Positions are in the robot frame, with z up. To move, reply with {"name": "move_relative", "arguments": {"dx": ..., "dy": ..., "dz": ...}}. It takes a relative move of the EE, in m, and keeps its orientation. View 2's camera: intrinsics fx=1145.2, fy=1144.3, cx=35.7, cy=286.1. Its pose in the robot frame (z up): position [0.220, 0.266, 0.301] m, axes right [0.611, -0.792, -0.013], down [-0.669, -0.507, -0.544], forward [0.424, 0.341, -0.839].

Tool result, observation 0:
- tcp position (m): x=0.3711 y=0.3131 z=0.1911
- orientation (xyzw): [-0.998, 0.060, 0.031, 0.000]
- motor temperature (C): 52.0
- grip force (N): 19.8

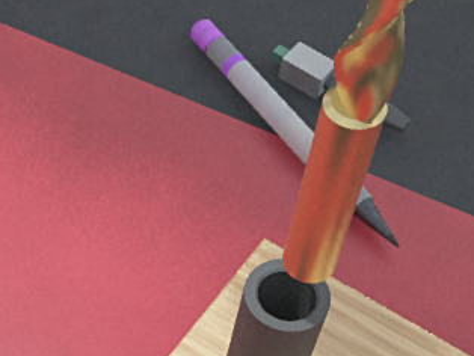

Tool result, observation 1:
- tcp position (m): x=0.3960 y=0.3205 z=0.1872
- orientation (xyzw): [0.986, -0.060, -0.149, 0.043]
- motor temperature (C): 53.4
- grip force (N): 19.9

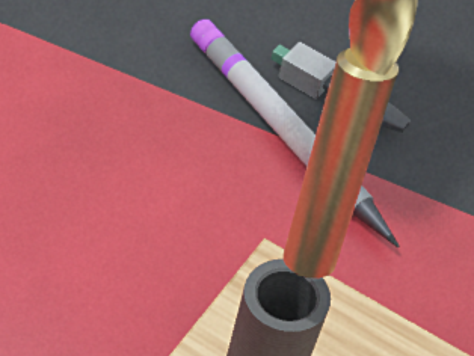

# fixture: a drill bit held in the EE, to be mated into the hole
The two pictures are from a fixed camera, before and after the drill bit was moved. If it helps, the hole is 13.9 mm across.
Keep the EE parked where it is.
{"name": "move_relative", "arguments": {"dx": 0.0000, "dy": 0.0000, "dz": 0.0000}}
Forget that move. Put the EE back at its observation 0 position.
{"name": "move_relative", "arguments": {"dx": -0.0249, "dy": -0.0074, "dz": 0.0039}}
